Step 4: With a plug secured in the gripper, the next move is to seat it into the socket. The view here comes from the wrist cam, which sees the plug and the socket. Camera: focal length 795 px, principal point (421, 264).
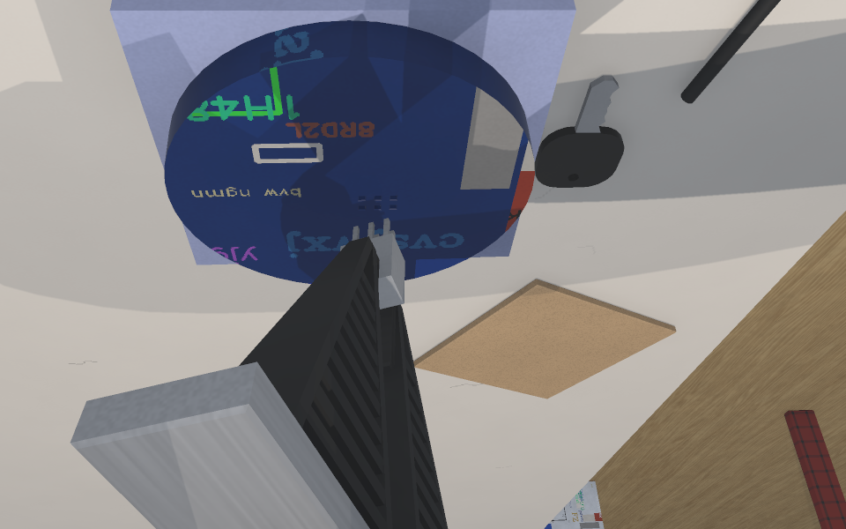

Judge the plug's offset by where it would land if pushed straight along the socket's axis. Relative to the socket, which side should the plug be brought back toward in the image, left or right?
Right
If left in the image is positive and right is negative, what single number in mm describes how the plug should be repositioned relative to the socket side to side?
-1.0 mm
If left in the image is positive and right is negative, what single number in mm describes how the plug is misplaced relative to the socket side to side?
+1.0 mm
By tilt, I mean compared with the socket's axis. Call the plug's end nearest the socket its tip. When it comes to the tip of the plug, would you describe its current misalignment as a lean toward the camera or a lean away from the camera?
Away
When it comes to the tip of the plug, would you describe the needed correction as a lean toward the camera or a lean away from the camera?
Toward
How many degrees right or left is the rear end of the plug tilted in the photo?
3.7° left.
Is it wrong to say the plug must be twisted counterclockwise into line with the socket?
Yes
